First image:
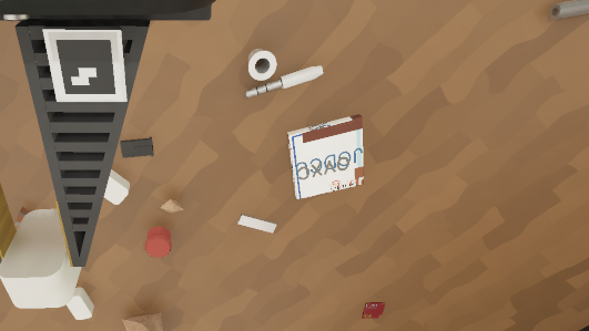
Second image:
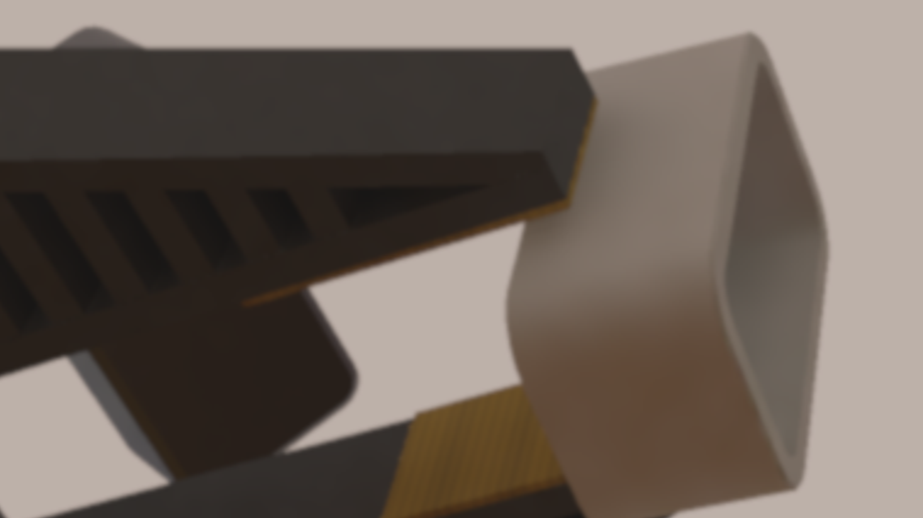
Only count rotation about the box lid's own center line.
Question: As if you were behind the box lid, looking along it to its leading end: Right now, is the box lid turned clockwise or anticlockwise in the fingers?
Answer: Clockwise
